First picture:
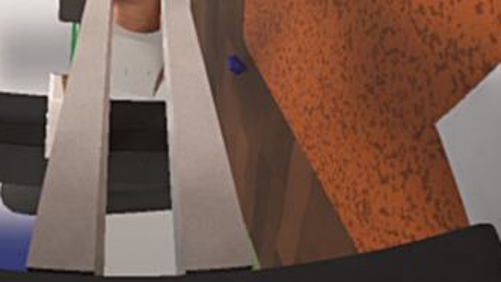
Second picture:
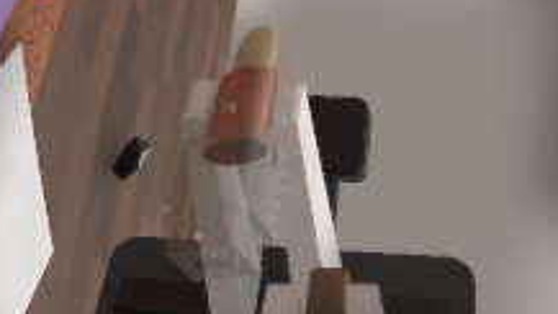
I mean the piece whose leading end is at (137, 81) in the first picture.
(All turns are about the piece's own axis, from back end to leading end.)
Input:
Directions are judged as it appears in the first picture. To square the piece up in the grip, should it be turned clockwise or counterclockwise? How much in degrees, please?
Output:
Counterclockwise, 20 deg
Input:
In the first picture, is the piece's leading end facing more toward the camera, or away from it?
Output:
Away
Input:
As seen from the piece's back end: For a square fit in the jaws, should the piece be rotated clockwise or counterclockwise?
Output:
Counterclockwise
